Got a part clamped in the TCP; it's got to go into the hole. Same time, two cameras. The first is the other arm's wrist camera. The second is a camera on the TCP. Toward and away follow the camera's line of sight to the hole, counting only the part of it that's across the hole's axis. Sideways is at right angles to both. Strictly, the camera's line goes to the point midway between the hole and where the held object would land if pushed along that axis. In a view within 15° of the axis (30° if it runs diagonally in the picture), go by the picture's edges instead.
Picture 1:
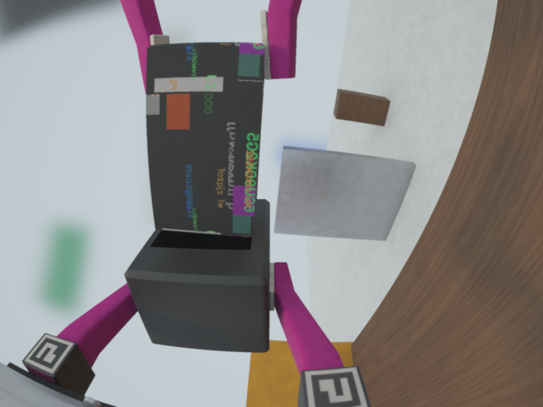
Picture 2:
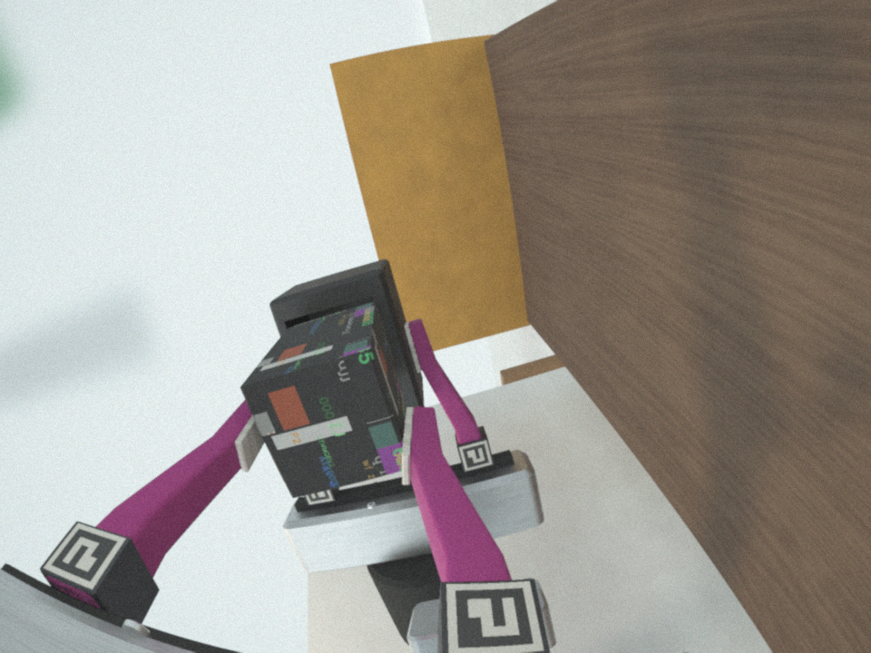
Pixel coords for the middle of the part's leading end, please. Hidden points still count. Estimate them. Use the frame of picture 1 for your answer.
(211, 212)
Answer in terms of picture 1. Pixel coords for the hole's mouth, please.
(208, 223)
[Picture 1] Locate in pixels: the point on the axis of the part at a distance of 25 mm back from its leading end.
(211, 160)
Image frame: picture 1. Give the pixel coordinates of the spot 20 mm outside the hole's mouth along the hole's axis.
(204, 183)
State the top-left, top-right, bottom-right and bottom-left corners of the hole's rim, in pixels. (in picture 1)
(179, 205), (256, 205), (250, 249), (149, 246)
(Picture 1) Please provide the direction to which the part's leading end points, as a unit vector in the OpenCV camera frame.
[-0.07, 0.91, 0.40]
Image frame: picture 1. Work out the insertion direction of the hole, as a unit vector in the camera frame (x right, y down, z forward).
[0.00, 0.92, 0.40]
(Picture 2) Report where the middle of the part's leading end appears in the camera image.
(345, 356)
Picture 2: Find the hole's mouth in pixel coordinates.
(342, 353)
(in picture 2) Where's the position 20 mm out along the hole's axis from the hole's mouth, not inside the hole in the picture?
(334, 368)
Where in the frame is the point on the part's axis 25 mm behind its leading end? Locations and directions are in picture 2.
(340, 376)
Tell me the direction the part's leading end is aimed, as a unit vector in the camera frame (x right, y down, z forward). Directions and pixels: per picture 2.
[-0.12, -0.24, 0.96]
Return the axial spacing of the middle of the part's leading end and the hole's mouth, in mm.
5.9 mm
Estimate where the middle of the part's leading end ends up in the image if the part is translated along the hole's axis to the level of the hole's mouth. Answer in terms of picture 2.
(347, 352)
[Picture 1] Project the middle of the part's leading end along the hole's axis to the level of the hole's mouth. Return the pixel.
(212, 224)
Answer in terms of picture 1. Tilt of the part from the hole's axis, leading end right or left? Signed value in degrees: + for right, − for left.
-4
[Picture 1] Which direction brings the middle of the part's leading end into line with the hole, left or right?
Left
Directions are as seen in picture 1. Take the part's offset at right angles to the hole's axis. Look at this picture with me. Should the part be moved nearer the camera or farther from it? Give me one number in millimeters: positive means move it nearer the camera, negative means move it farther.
-0.9 mm
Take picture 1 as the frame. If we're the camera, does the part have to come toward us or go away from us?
away from us
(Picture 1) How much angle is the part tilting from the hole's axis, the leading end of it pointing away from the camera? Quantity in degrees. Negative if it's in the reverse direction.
1
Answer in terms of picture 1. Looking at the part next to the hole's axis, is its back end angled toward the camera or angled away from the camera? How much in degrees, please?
Toward, 1 deg
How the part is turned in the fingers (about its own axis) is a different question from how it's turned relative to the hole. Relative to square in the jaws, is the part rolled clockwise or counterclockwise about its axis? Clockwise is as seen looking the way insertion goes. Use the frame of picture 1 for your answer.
Counterclockwise
